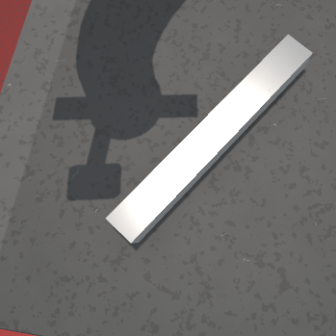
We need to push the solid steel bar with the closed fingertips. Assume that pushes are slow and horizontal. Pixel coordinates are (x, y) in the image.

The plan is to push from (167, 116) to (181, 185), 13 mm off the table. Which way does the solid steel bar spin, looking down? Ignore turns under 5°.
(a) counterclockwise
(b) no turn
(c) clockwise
a
